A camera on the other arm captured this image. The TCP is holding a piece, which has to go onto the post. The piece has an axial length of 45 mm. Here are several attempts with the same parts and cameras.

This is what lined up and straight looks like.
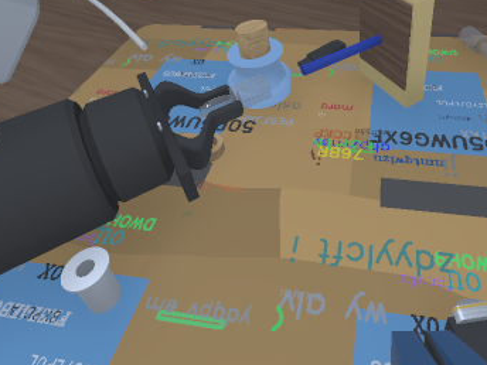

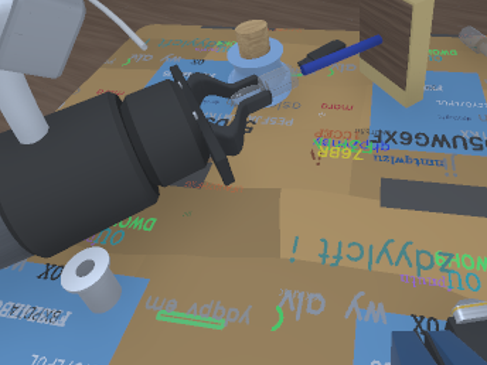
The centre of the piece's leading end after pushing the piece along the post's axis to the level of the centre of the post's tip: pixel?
(302, 71)

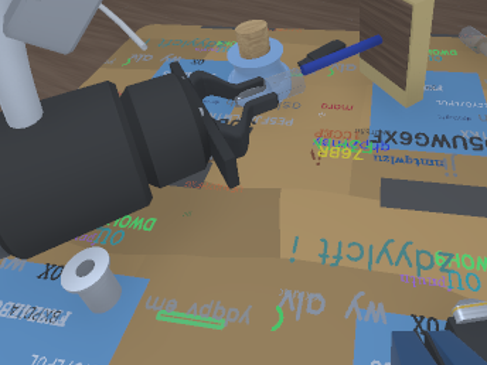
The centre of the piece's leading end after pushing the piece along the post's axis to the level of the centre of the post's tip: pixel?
(309, 75)
